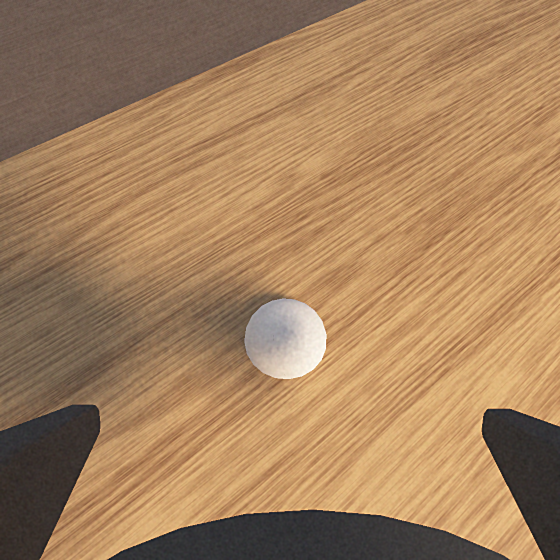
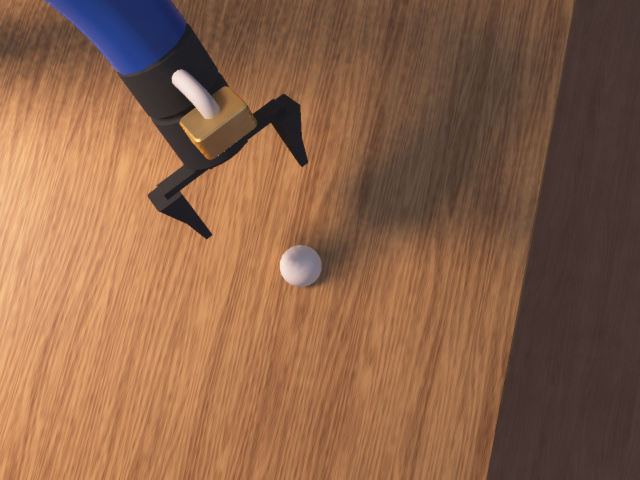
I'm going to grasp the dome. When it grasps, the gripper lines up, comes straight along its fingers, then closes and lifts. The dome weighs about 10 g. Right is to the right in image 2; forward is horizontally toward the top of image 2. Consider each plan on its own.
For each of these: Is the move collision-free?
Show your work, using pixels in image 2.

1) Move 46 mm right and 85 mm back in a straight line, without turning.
Path of the gripper's tip: [256, 199] to [308, 296]
Height above the table: 84 mm to 84 mm
Nothing is in the way.
Answer: Yes.

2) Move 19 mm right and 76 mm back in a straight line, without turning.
Path of the gripper's tip: [256, 199] to [277, 286]
Height above the table: 84 mm to 84 mm
Nothing is in the way.
Answer: Yes.
